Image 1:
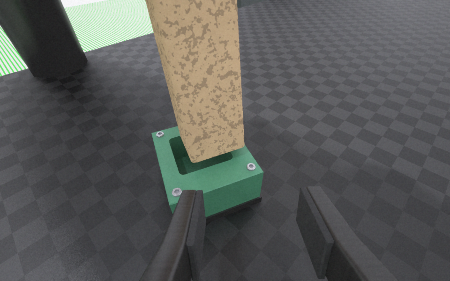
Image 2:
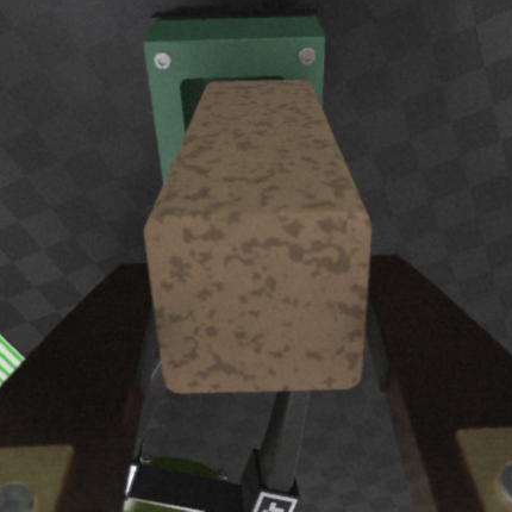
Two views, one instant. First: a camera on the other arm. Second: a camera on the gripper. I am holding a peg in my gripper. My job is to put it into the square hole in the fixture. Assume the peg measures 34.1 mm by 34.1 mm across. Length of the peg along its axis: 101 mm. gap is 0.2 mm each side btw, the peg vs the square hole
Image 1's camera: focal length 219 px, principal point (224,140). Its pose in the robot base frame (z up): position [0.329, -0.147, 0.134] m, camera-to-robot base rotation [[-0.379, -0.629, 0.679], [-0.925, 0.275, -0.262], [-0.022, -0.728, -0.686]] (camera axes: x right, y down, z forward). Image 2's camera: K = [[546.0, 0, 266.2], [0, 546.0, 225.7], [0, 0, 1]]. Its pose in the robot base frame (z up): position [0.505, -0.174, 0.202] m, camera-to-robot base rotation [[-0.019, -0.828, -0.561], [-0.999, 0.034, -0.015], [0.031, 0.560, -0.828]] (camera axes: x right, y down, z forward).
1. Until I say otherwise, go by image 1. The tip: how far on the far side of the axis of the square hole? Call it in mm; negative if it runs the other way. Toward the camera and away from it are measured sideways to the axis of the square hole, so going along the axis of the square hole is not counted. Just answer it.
2

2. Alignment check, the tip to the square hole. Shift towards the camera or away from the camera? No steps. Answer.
Towards

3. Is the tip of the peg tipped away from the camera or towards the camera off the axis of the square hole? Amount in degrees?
8.0° towards

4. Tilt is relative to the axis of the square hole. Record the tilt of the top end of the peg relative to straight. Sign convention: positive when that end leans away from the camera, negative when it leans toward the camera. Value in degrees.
8.0°

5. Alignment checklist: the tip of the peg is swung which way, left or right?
right

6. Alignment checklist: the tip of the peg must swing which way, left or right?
left

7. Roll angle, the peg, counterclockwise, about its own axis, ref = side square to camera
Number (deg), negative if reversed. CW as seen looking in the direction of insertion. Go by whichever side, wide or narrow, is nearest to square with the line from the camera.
13.5

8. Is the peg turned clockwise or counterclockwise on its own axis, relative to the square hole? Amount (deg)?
0.0°

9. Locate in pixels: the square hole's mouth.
(199,148)

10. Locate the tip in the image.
(210,140)

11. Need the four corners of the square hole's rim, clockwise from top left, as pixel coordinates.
(168,139), (215,126), (234,158), (180,176)

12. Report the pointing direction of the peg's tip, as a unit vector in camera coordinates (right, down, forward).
[0.09, 0.81, 0.58]

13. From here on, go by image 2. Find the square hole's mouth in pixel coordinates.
(235,127)

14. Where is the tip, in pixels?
(260,133)

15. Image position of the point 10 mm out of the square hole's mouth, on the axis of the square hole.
(235,140)

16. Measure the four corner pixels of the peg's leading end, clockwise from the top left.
(204,82), (312,79), (311,180), (211,183)

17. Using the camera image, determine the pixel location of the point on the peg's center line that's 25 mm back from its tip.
(260,157)

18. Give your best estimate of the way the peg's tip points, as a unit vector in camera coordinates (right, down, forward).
[-0.01, -0.43, 0.90]

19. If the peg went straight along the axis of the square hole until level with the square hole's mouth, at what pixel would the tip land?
(259,127)

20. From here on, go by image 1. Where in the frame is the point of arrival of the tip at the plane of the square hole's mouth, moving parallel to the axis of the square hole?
(211,145)

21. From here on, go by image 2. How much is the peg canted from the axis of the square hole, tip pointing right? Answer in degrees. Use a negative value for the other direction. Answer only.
1.2

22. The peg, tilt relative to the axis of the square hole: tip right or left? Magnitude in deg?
1.2° right
